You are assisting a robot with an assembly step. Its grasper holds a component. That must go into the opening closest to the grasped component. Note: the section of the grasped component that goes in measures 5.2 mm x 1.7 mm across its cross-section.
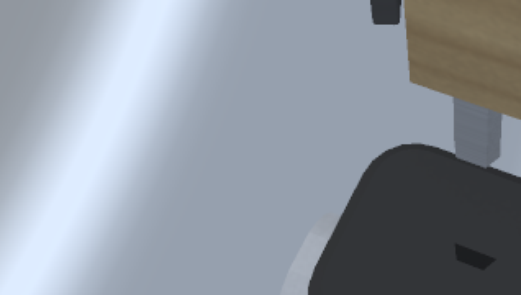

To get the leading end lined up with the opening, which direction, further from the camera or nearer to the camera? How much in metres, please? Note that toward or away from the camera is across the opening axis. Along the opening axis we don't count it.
0.0000 m
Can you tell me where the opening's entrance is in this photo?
(472, 258)
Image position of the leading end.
(474, 156)
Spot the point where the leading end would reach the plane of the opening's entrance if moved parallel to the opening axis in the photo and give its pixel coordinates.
(472, 257)
